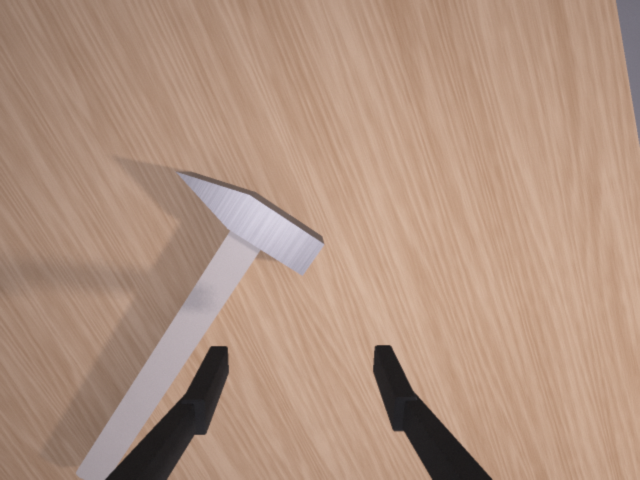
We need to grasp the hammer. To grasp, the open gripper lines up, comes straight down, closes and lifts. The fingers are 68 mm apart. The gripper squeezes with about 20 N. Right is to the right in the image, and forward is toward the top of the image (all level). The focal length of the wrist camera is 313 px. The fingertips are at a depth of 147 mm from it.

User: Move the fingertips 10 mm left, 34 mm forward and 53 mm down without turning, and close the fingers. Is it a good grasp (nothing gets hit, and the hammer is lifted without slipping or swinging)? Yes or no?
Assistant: No

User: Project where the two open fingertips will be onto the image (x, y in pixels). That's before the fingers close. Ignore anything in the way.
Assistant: (229, 257) and (341, 259)

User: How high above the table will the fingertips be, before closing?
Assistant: 14 mm

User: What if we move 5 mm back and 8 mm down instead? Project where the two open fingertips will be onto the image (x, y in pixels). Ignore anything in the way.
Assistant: (233, 360) and (369, 359)

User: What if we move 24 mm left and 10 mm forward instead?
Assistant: (174, 342) and (323, 341)

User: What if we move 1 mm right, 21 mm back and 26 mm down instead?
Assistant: (243, 365) and (363, 364)
